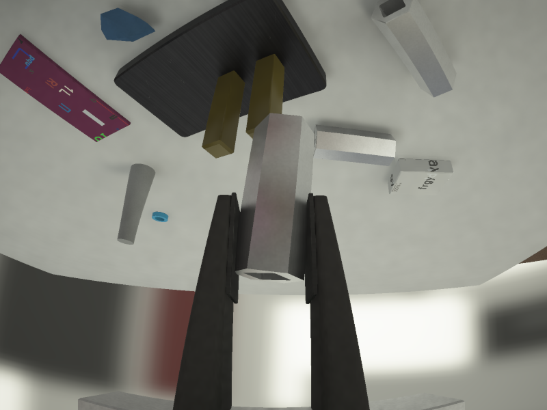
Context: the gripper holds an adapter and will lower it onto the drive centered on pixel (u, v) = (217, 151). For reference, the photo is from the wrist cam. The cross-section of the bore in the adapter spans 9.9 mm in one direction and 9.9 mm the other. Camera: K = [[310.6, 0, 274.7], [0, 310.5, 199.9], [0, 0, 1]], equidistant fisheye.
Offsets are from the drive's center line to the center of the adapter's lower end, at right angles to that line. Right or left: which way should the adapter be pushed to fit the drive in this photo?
It should be pushed to the left.
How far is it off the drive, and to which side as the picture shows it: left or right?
22.8 mm to the right
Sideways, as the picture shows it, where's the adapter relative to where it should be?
Too far right
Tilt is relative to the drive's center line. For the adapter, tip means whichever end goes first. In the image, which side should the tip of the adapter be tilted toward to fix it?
Left
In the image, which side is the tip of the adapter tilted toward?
Right
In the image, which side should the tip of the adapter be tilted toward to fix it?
Left
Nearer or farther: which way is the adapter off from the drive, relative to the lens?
Nearer
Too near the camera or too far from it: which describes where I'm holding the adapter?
Too near the camera.
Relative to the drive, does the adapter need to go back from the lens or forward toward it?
Back from the lens, 21.7 mm.
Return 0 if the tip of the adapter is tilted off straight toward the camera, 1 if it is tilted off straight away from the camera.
0
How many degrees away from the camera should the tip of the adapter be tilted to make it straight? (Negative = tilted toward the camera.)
2.3°
